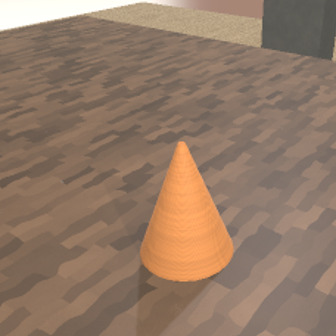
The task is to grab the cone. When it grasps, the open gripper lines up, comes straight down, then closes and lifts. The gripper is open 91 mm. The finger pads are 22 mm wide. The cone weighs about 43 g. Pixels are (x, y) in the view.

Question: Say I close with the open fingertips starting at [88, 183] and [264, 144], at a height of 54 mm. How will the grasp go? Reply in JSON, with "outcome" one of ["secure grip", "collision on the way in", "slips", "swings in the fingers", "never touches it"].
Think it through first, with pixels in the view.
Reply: Way in: clear.
The fingers overlap it by 10 mm from their tips.
Width at the pads: 10 mm
Once gripped, the pads press on it about 20° from head-on.
Weight: about 43 g
Center of mass: [185, 223], 0 mm horizontally from the middle of where it's gripped
The pads can hold that.
Answer: {"outcome": "secure grip"}
